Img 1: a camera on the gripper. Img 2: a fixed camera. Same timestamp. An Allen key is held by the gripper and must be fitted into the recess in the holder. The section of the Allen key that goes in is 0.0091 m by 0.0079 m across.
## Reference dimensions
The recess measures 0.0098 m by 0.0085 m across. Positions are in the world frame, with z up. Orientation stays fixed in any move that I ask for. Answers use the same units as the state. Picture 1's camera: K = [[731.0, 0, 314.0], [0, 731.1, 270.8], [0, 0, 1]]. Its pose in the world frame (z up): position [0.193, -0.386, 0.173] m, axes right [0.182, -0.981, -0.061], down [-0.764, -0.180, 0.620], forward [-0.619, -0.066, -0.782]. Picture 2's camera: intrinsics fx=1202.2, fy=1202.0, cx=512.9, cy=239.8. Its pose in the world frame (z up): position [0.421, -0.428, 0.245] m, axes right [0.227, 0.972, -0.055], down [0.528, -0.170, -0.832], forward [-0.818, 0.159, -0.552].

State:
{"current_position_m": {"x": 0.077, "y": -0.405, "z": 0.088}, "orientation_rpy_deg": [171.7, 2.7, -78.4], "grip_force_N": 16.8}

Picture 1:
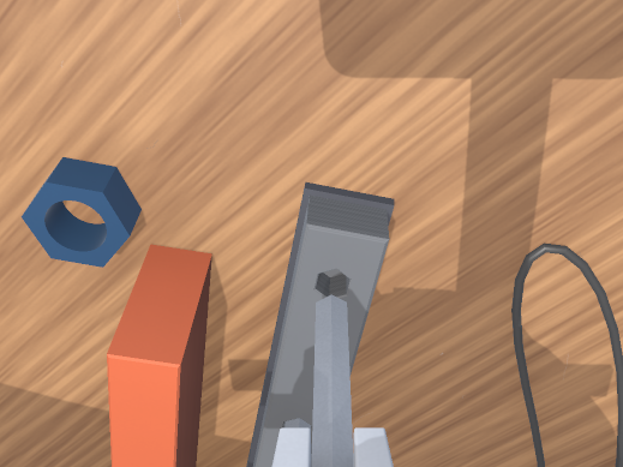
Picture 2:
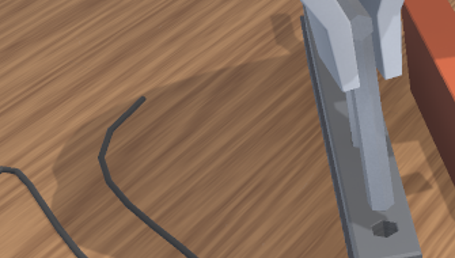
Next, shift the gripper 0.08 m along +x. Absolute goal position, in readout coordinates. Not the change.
{"x": 0.157, "y": -0.405, "z": 0.088}
